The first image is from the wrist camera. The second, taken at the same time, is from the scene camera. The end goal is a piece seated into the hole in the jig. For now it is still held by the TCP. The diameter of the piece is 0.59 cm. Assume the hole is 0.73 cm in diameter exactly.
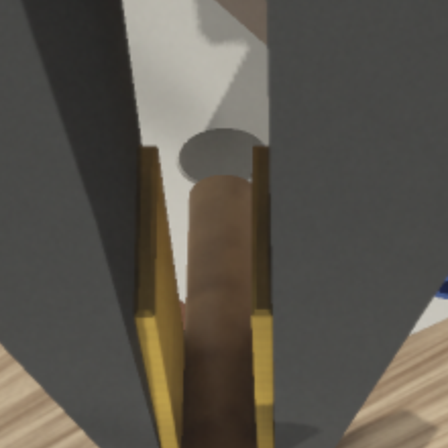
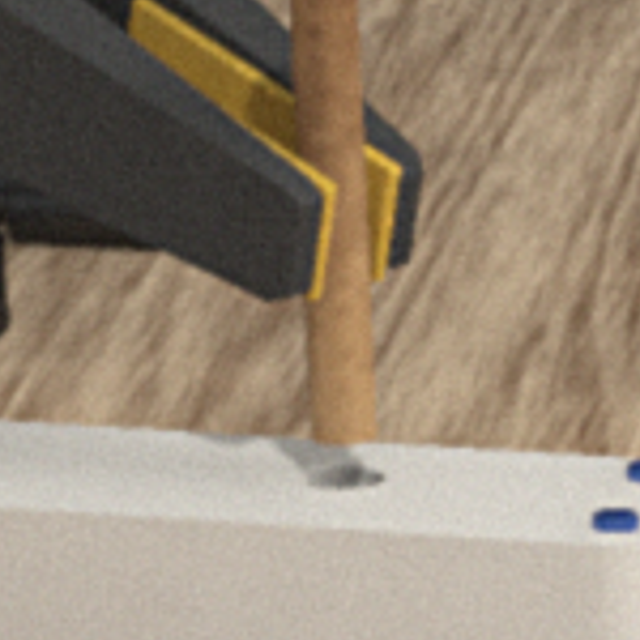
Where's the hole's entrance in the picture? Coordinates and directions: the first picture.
[222, 159]

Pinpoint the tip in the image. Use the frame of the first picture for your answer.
[224, 197]

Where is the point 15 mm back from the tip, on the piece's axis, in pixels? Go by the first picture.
[221, 347]

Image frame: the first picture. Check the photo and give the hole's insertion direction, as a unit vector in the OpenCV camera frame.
[-0.04, -0.86, 0.51]

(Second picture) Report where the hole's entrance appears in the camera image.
[341, 476]

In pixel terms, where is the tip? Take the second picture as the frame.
[343, 435]

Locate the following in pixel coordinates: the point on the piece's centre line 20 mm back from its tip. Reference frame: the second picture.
[333, 217]

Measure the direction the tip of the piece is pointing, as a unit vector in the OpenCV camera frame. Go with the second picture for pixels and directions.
[0.08, 0.94, 0.33]

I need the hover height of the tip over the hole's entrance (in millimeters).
3.9

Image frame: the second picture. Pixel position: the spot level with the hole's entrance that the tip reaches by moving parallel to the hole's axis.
[343, 477]

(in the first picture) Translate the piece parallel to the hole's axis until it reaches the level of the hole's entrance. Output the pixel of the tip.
[222, 161]

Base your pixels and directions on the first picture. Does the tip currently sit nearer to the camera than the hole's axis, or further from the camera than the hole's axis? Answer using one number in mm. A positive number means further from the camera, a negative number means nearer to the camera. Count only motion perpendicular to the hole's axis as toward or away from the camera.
+0.3

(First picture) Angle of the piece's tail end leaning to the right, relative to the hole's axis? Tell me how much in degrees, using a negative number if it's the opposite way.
-3

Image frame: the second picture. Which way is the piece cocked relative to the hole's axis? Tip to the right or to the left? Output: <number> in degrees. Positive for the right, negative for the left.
+2
